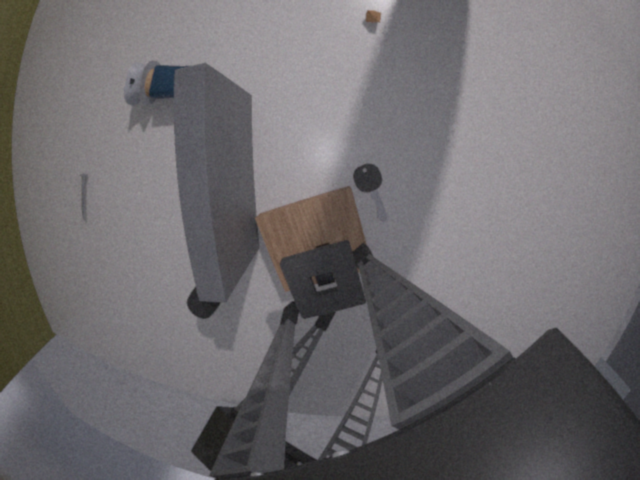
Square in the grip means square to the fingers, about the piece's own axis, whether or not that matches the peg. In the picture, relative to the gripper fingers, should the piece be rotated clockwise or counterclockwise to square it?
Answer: It should be rotated counterclockwise.
